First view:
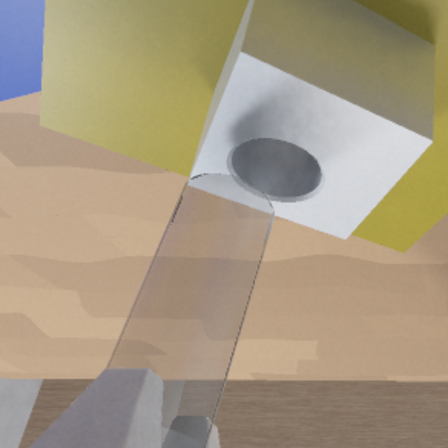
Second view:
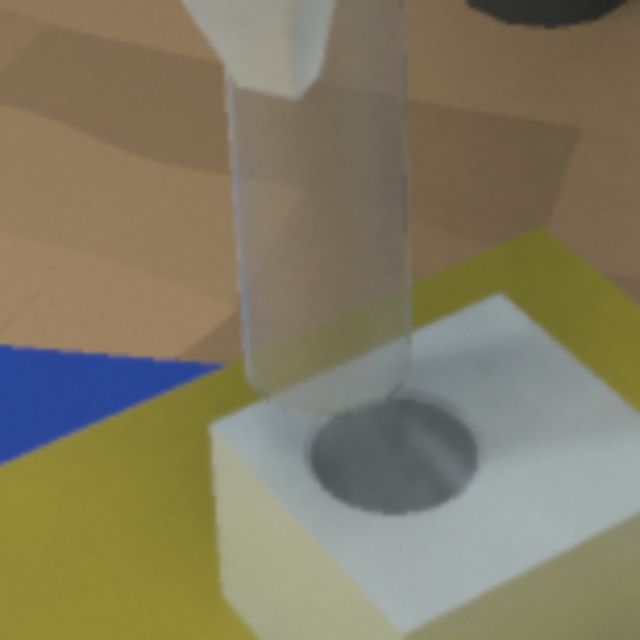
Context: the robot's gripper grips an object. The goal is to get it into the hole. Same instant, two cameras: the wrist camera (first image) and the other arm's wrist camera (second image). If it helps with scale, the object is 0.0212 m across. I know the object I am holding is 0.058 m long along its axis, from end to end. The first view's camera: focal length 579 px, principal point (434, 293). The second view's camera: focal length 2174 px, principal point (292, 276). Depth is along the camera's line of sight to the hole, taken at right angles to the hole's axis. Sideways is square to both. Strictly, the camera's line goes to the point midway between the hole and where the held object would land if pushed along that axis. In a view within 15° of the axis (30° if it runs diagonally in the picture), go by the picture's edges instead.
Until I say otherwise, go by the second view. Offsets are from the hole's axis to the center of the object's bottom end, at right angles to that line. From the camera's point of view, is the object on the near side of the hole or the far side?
The far side.
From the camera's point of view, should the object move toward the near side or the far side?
Toward the near side.
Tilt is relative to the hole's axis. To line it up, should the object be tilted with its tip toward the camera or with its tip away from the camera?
Tilt it 5° with its tip away from the camera.
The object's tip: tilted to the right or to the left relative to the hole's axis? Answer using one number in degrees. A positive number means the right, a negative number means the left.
1
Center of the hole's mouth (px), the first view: (276, 172)
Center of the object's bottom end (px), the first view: (230, 202)
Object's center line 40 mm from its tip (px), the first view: (176, 352)
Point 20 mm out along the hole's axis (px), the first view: (263, 240)
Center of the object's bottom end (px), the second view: (328, 369)
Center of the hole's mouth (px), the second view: (394, 449)
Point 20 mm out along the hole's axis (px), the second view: (394, 331)
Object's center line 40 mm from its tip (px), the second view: (316, 94)
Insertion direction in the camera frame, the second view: [0.03, 0.78, 0.63]
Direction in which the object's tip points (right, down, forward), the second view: [0.04, 0.83, 0.55]
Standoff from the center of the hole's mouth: 9.9 mm
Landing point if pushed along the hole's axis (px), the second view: (330, 426)
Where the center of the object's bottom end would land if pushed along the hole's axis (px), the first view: (238, 170)
